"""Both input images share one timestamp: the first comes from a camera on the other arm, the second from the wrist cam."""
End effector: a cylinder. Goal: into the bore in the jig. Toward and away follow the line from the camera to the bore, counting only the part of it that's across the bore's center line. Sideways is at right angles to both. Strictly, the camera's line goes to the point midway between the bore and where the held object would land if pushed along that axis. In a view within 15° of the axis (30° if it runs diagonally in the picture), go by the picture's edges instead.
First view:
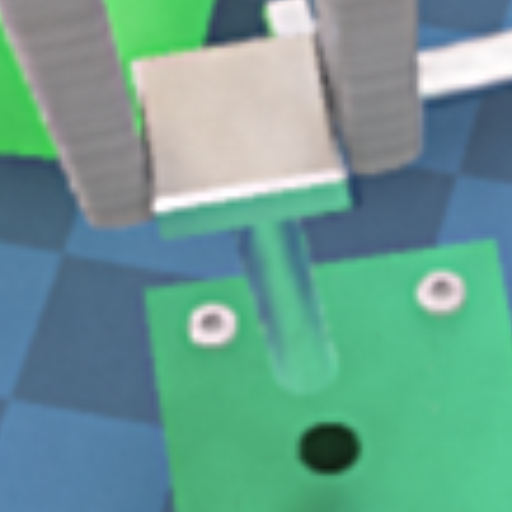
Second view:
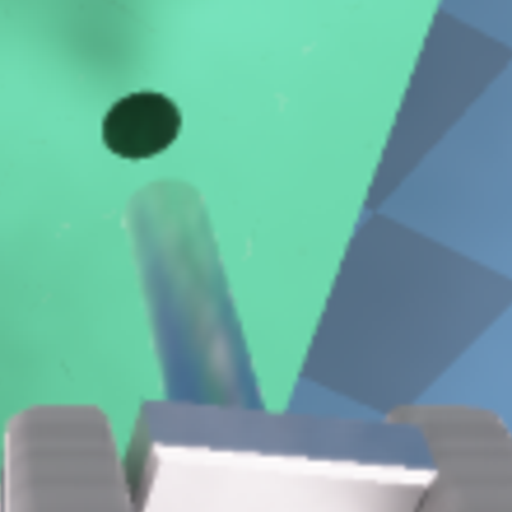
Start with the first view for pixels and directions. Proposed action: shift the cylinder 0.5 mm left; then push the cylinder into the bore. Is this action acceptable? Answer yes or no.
No. That move goes the wrong way. Tilt the cylinder's tail end 2 degrees right, pivoting on its tip. Shift the cylinder 0.5 mm right. Then push it straight in.
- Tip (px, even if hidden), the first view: (307, 371)
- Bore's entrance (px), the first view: (329, 448)
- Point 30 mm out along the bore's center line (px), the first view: (284, 230)
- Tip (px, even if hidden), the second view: (163, 208)
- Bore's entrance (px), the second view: (141, 125)
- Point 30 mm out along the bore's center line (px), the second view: (232, 397)
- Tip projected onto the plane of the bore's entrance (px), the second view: (134, 121)
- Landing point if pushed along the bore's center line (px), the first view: (322, 446)
